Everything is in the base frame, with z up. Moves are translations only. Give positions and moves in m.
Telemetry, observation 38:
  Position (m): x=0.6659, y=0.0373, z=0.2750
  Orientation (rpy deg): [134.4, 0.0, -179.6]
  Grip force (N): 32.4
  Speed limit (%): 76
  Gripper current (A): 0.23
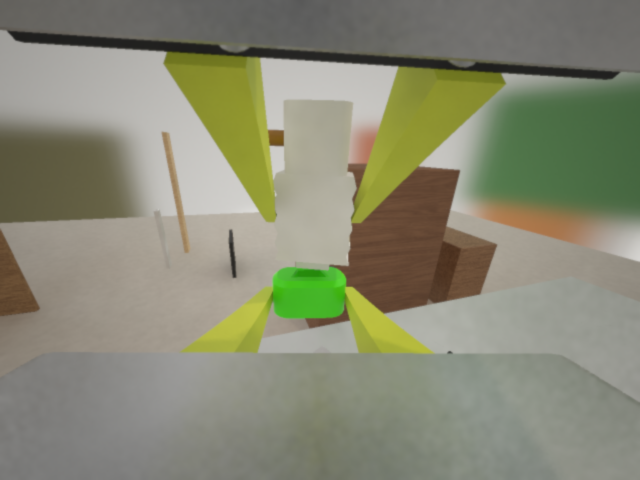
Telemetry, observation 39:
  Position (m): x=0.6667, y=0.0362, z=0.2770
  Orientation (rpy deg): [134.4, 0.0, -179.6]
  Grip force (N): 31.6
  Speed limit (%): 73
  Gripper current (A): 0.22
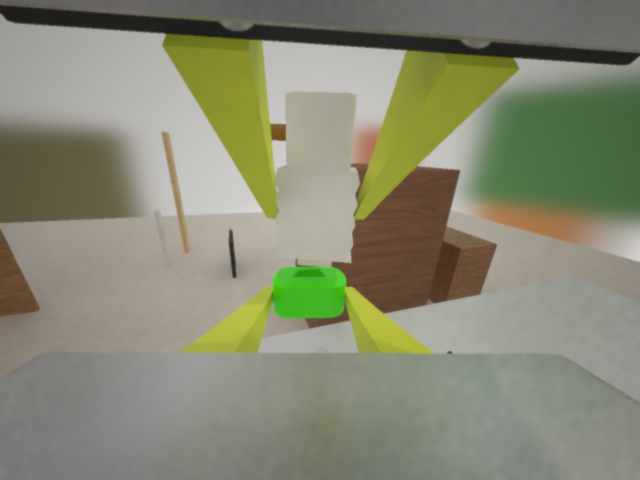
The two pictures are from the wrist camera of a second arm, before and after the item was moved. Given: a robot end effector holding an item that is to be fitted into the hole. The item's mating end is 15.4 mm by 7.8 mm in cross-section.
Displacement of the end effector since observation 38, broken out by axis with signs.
x=0.0008, y=-0.0011, z=0.0020

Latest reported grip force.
31.6 N
